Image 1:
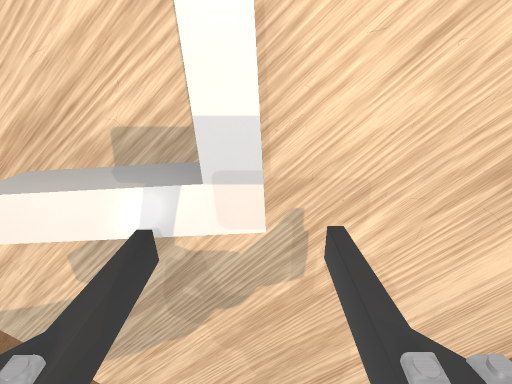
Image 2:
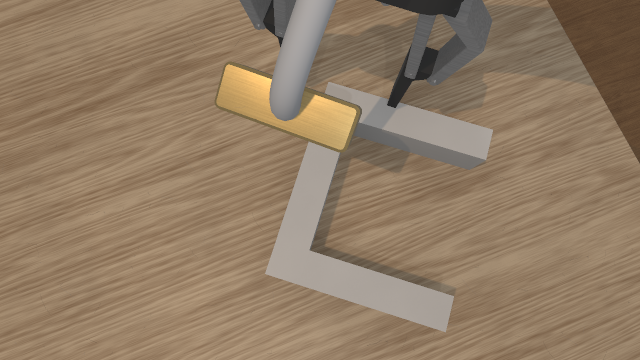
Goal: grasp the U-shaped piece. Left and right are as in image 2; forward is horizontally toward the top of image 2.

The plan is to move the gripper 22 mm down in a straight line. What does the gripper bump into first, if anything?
The U-shaped piece
